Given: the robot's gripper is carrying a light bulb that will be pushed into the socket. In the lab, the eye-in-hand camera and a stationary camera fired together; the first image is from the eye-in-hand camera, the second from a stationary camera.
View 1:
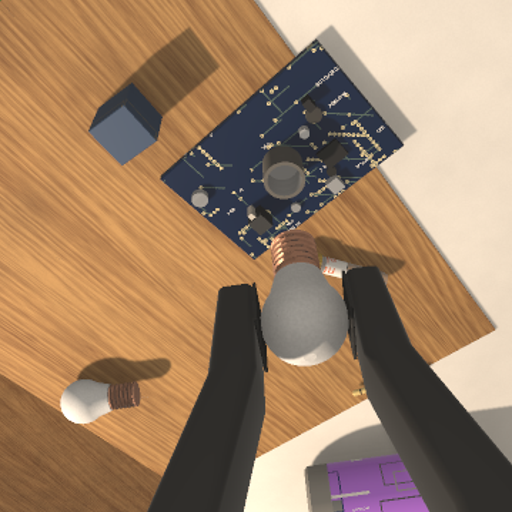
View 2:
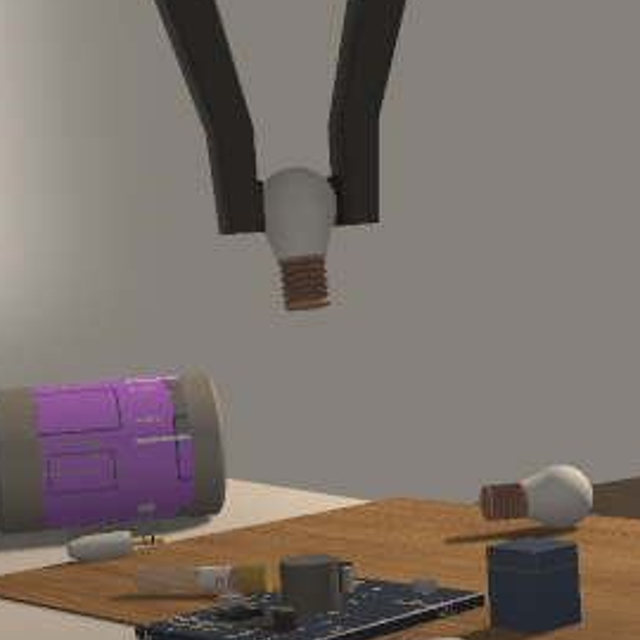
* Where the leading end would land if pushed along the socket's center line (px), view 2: (325, 571)
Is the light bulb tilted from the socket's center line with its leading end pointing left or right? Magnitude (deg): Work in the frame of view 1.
Left, 0.5°
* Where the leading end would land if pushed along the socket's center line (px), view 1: (277, 134)
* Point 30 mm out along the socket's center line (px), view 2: (301, 461)
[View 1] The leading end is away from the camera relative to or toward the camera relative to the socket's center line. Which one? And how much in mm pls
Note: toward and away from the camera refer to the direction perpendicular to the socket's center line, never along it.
Toward, 21.0 mm
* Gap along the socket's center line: 77.2 mm
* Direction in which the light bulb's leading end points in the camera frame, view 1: [-0.12, -0.72, 0.69]
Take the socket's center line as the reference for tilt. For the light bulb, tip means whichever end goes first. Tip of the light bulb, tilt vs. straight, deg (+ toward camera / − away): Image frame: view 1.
10.2°
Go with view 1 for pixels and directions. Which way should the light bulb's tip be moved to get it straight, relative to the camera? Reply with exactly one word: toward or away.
away
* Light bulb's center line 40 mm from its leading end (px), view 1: (309, 354)
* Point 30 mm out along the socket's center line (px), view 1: (290, 219)
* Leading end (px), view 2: (307, 307)
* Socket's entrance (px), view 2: (308, 559)
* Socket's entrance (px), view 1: (284, 180)
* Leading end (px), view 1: (293, 244)
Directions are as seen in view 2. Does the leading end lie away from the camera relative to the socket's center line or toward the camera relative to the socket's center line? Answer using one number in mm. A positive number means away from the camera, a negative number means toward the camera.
-20.5
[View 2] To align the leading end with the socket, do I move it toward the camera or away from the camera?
Away
